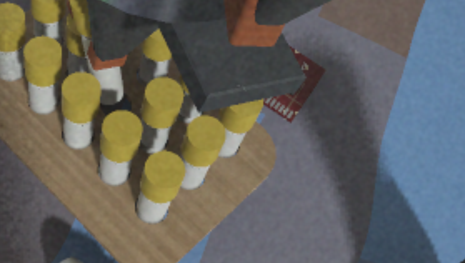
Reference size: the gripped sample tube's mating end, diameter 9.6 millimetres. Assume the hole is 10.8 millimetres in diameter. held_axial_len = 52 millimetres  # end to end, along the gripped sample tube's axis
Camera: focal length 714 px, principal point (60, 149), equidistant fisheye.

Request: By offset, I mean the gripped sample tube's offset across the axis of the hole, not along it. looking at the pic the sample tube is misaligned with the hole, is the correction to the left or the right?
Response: to the right

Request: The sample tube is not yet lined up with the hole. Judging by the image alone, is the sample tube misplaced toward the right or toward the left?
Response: Toward the left

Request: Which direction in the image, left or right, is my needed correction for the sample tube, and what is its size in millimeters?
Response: Right, 2.8 mm

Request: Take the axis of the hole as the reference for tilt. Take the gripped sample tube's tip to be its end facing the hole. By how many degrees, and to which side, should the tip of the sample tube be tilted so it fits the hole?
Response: 9° to the left

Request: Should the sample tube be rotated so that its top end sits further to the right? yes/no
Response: yes

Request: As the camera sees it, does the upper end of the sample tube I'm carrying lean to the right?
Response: No
